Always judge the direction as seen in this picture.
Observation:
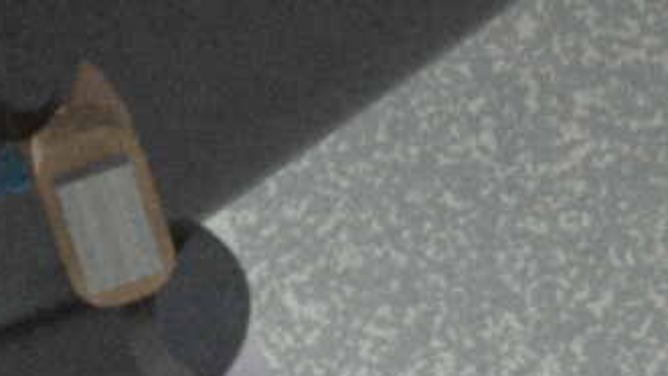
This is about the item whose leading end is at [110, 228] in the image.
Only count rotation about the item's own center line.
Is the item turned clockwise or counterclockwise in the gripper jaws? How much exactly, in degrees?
Clockwise, 15°
